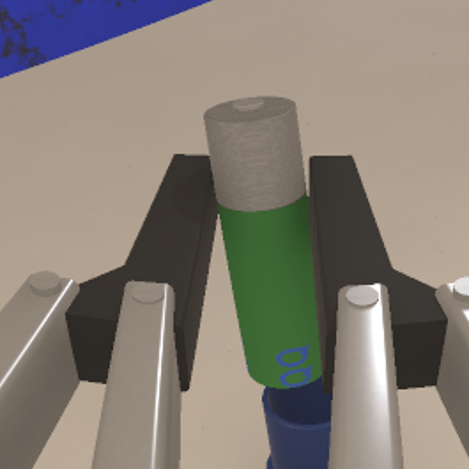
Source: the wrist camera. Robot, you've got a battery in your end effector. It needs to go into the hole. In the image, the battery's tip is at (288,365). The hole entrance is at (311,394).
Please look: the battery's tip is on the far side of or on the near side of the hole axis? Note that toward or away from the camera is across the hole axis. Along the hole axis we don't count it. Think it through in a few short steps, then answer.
Tip at (288,365), hole at (311,394)
Gap along the axis ≈ 8.6 mm
Pushed straight in, it lands at (291,388)
Its miss has a component of 8.1 px to the far side
Scale that way ≈ 2.94 px/mm
Offset = 8.1 / 2.94 = 2.8 mm
Answer: far side
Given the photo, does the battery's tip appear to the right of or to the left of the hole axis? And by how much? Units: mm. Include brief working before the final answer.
Tip at (288,365), hole at (311,394)
Gap along the axis ≈ 8.6 mm
Pushed straight in, it lands at (291,388)
Its miss has a component of 19.0 px left
Scale that way ≈ 4.4 px/mm
Offset = 19.0 / 4.4 = 4.3 mm
Answer: left, 4.3 mm
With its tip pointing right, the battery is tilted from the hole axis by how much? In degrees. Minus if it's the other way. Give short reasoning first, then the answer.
Tip at (288,365)
50 mm back along its center line: (259,176)
If it were straight, that would be at (269,190)
The difference has a component of 9.4 px left
At about 5.12 px/mm, that's 9.4 / 5.12 = 1.8 mm
Its upper end leans asin(1.8 / 50) = 2° that way, so its tip points right
Answer: 2
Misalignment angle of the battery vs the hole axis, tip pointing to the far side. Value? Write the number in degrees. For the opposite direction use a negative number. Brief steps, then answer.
If it were straight, the battery would be seen about 44° from end-on
It's seen about 52° from end-on
Its upper end leans 52 - 44 = 8° to the far side, so its tip points to the near side
Answer: -8
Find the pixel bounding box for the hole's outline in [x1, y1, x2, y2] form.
[267, 366, 354, 424]
